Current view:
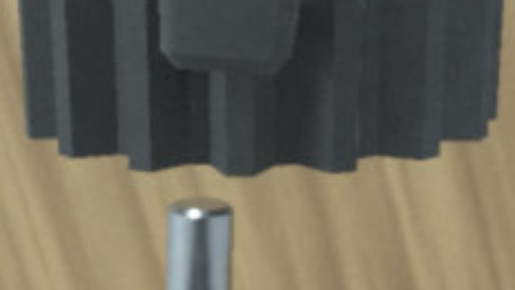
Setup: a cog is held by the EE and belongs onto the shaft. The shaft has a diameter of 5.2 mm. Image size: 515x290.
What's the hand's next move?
Tilt the cog's tail end 2.6° away from the camera, pivoting on its leading end. Shift the cog 0.42 cm left. Then push it straight on.
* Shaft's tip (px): (200, 203)
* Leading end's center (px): (258, 116)
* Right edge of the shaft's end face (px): (228, 204)
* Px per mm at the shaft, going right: 13.0
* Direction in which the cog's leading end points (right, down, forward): [0.03, 0.92, 0.39]
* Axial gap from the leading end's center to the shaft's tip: 0.67 cm
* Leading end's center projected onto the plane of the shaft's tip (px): (255, 204)
